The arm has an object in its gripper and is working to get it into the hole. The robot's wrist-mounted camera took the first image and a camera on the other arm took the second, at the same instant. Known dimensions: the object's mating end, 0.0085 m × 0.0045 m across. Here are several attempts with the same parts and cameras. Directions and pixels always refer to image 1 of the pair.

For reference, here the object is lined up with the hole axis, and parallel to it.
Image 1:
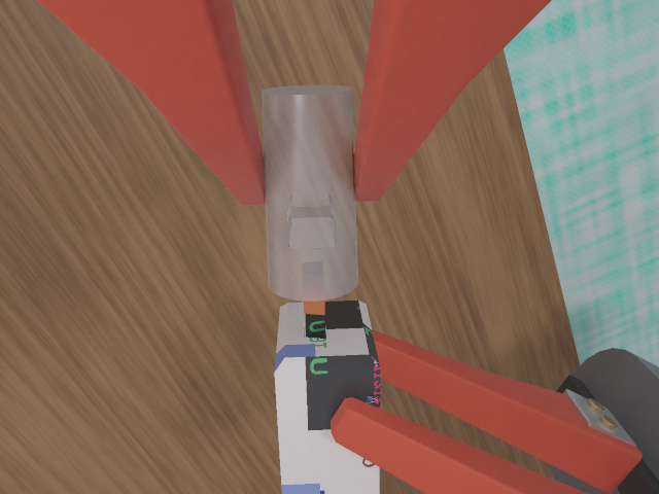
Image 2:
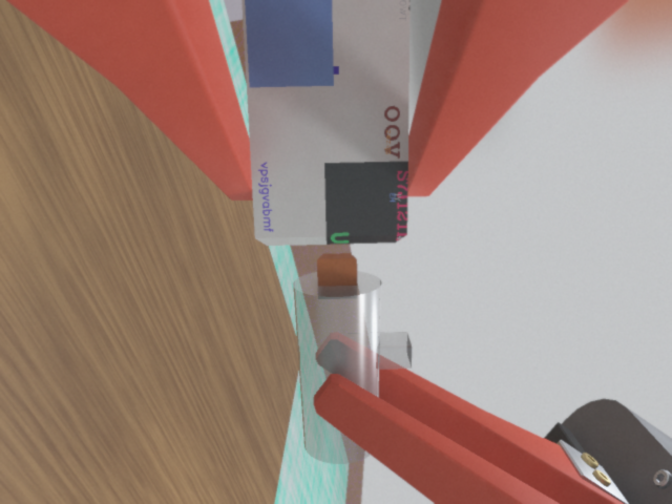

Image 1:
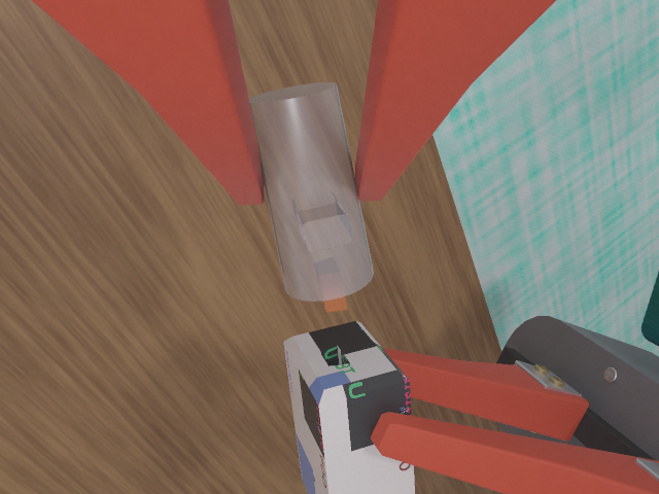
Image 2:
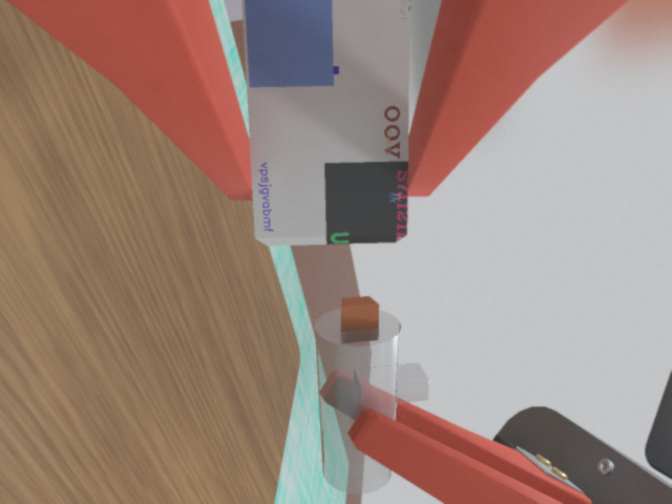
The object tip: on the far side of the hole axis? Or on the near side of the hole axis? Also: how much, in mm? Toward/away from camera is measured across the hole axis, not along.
Near side, 4 mm
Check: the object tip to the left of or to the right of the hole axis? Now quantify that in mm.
Right, 1 mm
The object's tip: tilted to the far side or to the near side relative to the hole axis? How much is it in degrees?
Far side, 1°
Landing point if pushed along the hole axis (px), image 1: (339, 366)
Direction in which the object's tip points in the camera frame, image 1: [0.18, 0.91, 0.38]
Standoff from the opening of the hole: 16 mm

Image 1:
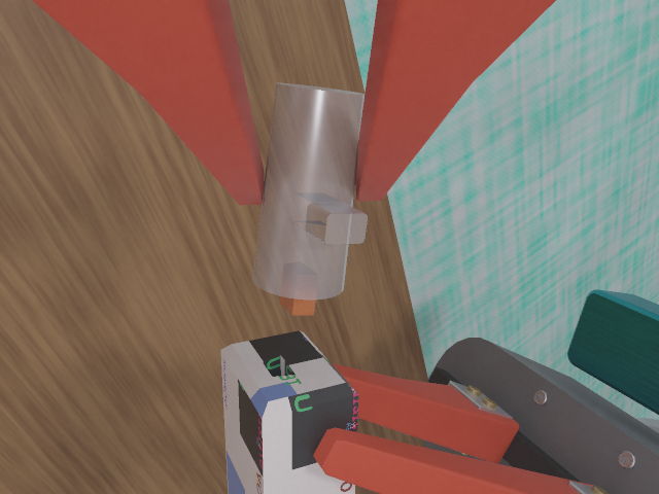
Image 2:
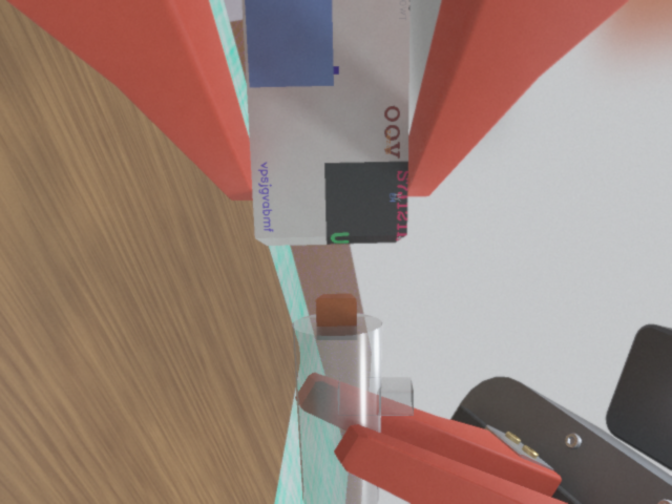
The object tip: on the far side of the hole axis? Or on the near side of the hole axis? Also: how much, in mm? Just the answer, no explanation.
Far side, 2 mm
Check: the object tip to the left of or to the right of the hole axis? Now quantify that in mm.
Right, 4 mm
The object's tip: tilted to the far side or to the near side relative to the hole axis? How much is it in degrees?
Near side, 2°
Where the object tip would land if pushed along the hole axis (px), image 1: (295, 362)
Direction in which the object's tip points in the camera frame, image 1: [-0.12, 0.95, 0.28]
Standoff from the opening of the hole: 13 mm

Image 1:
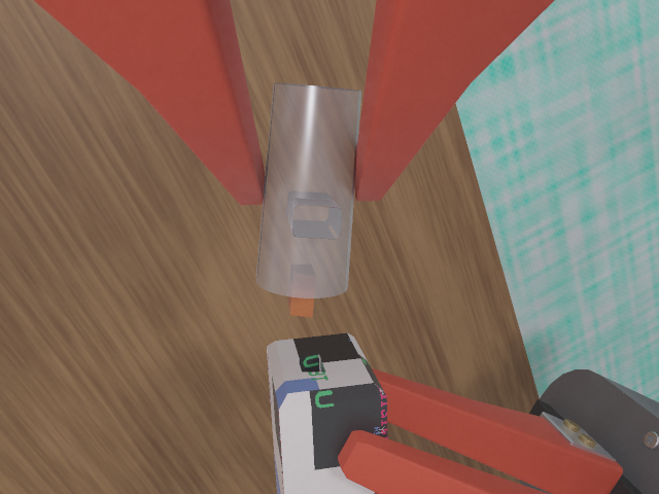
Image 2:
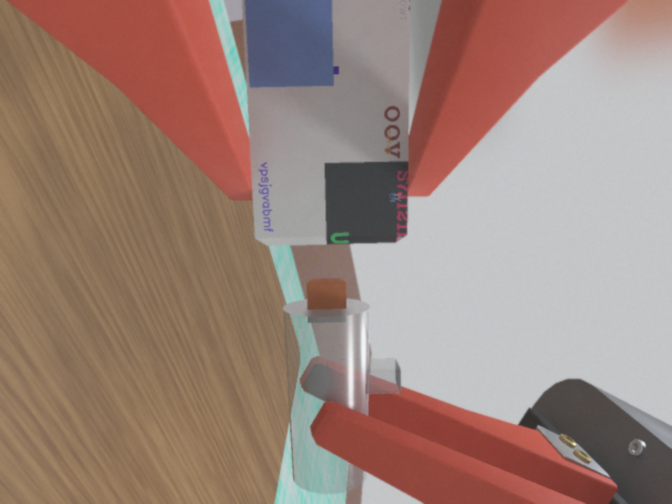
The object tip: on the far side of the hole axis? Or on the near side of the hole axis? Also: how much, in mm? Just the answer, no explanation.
Far side, 2 mm
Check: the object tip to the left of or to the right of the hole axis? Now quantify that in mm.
Left, 2 mm
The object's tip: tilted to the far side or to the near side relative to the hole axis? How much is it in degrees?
Near side, 1°
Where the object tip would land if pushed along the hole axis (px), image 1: (302, 359)
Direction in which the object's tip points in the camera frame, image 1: [-0.09, 0.97, 0.24]
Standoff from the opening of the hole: 11 mm

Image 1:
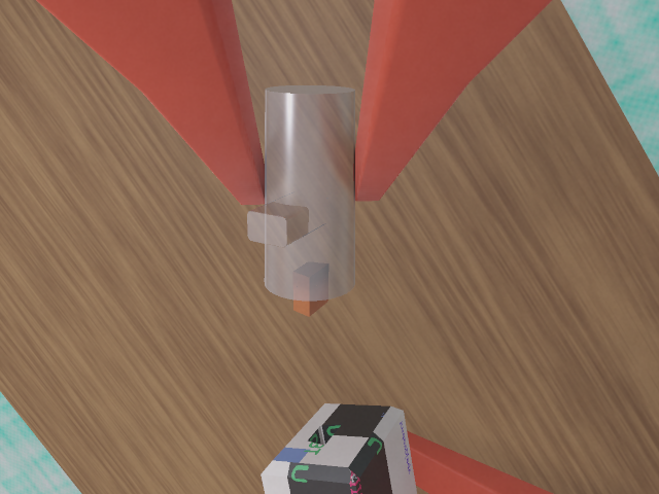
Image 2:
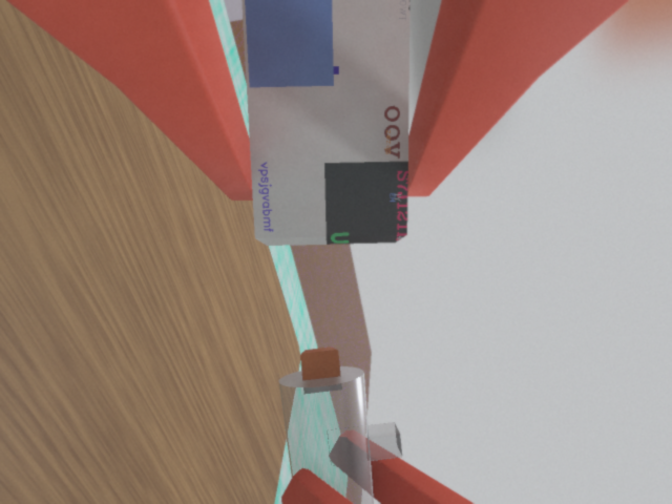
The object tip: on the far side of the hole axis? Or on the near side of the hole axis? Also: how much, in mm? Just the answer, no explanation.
Far side, 4 mm
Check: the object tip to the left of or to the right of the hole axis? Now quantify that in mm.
Right, 2 mm
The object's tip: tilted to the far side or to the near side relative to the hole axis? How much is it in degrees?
Far side, 11°
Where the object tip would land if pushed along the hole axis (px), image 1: (331, 423)
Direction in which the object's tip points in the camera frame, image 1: [-0.01, 0.94, 0.34]
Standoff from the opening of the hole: 27 mm

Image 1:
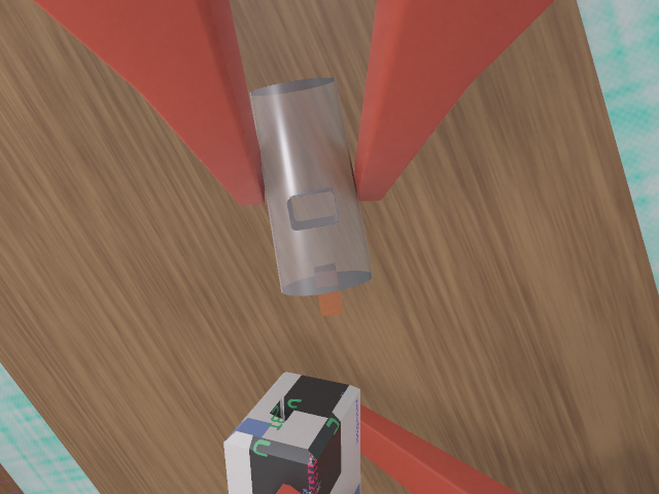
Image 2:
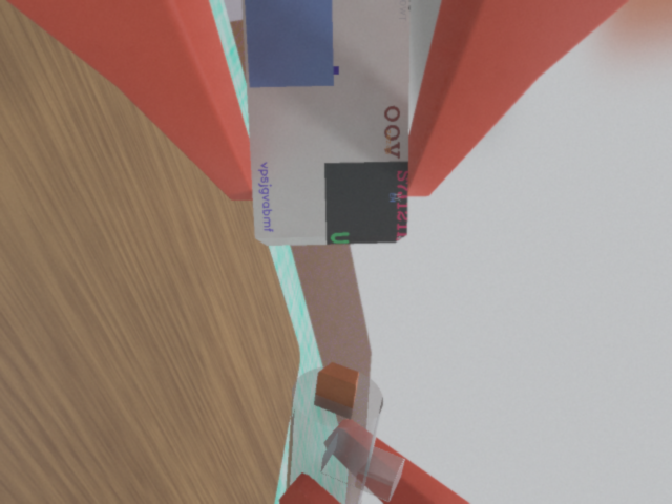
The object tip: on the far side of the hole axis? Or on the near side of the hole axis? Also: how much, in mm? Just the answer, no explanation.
Near side, 5 mm
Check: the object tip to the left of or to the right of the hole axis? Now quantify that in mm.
Right, 11 mm
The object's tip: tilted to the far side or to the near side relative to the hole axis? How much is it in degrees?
Near side, 12°
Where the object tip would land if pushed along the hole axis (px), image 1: (334, 419)
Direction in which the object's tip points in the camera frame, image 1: [0.17, 0.97, 0.15]
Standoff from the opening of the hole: 27 mm
